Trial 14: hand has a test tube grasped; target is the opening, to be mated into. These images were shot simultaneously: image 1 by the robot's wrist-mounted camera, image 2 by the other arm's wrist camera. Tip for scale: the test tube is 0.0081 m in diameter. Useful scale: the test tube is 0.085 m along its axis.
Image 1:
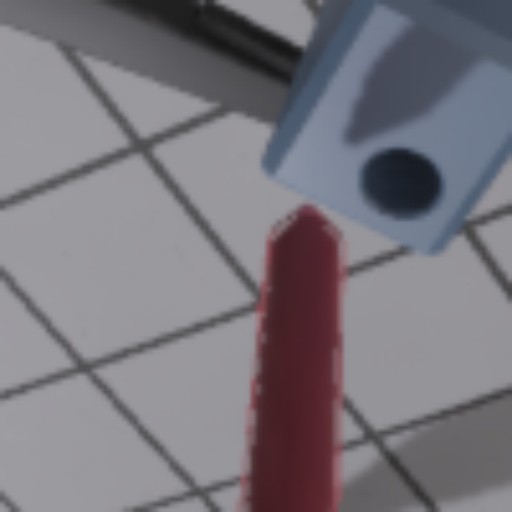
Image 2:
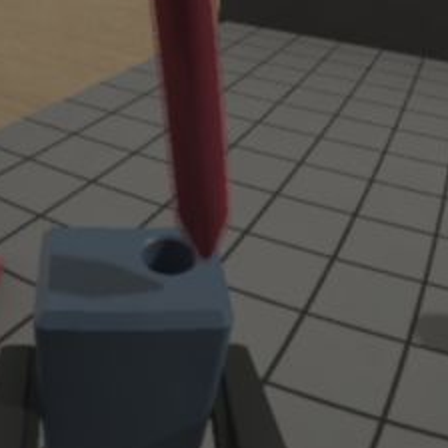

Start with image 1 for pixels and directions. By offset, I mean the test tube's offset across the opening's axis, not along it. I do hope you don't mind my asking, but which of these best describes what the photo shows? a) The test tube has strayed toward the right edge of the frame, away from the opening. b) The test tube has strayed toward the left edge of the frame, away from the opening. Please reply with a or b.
b
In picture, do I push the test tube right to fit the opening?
Yes
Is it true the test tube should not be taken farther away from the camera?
Yes
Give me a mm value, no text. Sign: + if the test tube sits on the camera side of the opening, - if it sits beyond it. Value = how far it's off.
-2.3
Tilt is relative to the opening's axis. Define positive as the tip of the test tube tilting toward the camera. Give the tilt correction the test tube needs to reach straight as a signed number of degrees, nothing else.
7
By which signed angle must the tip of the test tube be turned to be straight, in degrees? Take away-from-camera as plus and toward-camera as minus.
-7°
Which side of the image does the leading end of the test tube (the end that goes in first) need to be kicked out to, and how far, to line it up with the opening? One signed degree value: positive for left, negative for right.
-8°
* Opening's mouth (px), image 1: (401, 184)
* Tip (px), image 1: (307, 211)
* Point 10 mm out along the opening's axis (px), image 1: (387, 238)
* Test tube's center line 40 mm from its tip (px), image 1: (293, 446)
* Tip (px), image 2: (206, 259)
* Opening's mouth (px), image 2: (168, 254)
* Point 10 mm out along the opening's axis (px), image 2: (174, 206)
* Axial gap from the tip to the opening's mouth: 6.4 mm
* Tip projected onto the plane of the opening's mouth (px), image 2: (201, 289)
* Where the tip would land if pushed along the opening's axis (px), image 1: (319, 178)
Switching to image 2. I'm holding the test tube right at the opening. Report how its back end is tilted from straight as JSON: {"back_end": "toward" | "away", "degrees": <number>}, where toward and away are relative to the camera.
{"back_end": "away", "degrees": 4}
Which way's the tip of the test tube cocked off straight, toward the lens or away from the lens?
Toward
